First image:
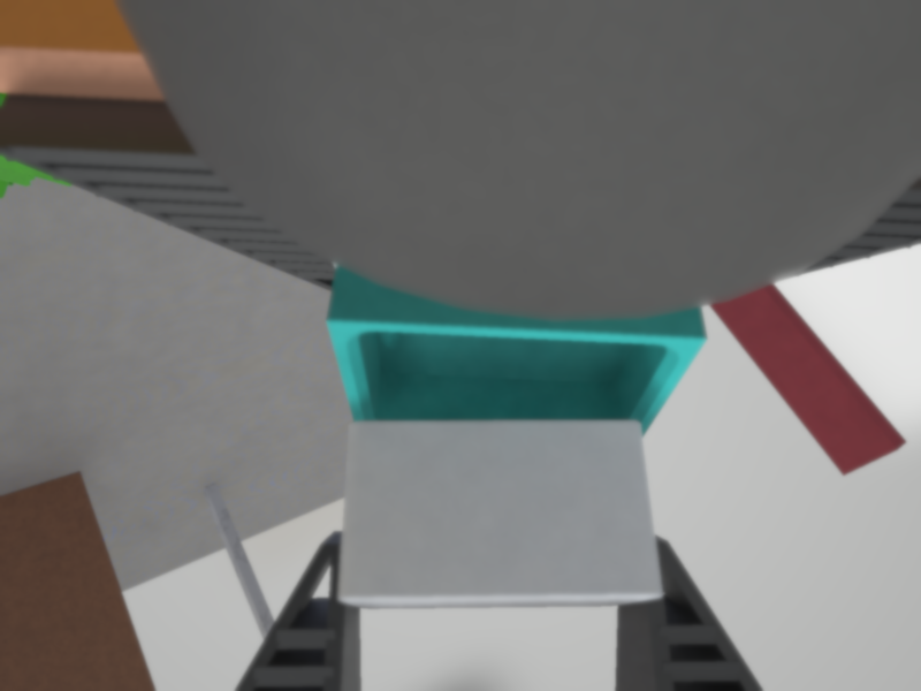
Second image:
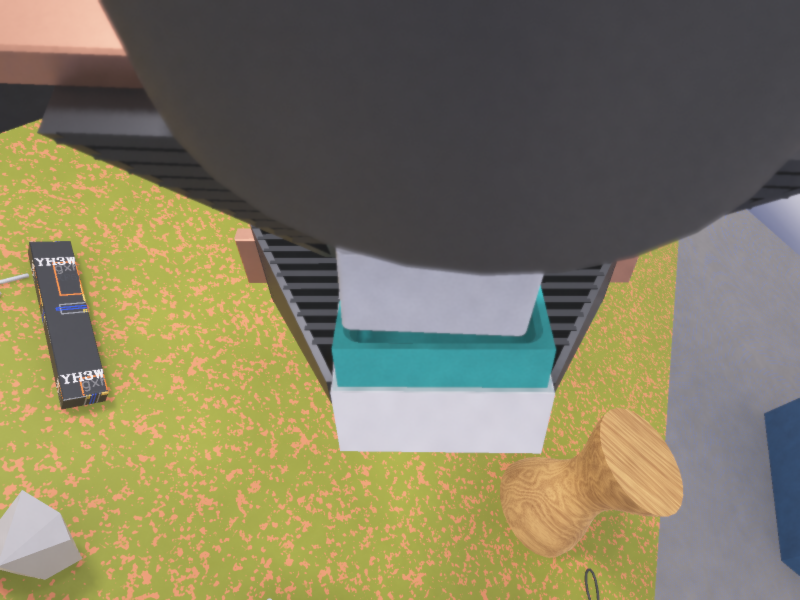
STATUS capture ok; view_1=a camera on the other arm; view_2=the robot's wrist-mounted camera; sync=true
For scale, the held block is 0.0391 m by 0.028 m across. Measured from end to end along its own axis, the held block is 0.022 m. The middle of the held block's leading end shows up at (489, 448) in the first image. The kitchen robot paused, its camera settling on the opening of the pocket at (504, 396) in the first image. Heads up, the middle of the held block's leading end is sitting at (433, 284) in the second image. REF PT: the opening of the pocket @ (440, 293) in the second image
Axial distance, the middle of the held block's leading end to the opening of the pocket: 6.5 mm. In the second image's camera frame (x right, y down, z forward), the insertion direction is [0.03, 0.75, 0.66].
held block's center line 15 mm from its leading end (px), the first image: (492, 552)
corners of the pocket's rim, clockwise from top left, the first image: (353, 335), (675, 350), (619, 443), (374, 432)
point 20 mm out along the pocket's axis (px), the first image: (503, 529)
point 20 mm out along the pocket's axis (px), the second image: (442, 223)
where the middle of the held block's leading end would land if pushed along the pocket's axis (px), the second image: (433, 305)
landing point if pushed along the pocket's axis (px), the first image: (490, 409)
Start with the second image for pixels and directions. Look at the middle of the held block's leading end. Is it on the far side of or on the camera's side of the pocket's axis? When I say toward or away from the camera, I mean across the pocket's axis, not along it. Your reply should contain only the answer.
camera's side
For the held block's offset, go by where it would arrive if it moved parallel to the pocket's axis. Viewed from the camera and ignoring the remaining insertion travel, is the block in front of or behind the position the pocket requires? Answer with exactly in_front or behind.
in_front
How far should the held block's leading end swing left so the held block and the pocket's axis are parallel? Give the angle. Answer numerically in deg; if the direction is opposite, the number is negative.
-3
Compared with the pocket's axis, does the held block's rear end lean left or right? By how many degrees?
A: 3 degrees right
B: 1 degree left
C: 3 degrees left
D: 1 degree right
A
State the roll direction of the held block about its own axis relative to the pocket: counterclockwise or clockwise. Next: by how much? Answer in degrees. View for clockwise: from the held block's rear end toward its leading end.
0 degrees
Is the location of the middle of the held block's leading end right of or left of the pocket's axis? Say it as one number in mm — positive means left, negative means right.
1.7
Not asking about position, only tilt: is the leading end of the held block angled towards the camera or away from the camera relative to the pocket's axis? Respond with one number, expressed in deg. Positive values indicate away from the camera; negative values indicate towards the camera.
7
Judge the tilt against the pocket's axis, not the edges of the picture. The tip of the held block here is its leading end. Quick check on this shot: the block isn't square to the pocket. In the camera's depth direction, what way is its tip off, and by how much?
Away from the camera, 7°
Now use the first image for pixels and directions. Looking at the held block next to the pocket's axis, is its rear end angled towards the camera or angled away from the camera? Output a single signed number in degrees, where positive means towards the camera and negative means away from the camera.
-7
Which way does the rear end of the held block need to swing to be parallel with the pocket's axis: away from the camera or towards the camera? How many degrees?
7 degrees towards
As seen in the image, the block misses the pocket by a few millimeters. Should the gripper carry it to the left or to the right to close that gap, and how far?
To the right, 2.2 mm
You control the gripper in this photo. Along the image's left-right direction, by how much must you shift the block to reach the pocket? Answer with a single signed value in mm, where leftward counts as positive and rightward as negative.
-2.2 mm
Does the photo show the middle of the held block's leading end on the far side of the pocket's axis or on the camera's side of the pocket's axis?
far side
